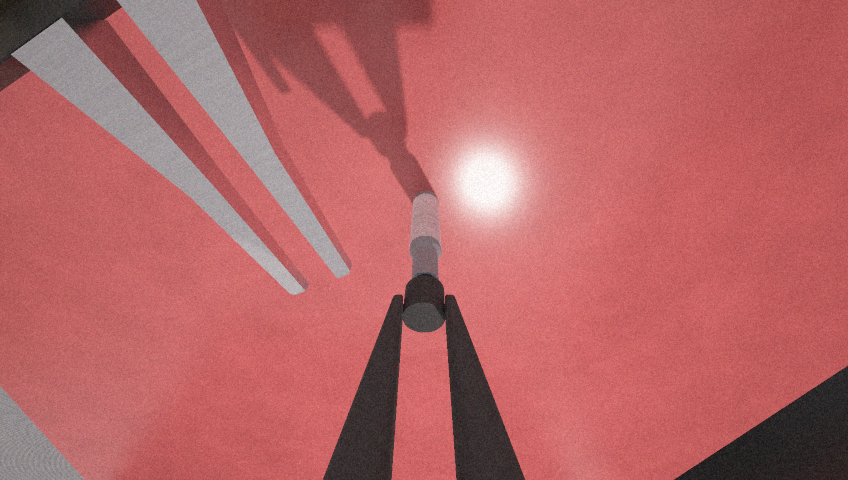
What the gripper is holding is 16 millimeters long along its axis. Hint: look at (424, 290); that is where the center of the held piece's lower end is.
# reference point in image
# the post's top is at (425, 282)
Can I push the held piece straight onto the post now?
Yes. It's lined up and straight, so push it straight on.
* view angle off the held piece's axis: 42.4°
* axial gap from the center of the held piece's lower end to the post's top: 4.5 mm
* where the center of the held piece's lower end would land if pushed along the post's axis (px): (424, 282)
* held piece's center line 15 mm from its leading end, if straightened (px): (424, 316)
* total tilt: 1.1°
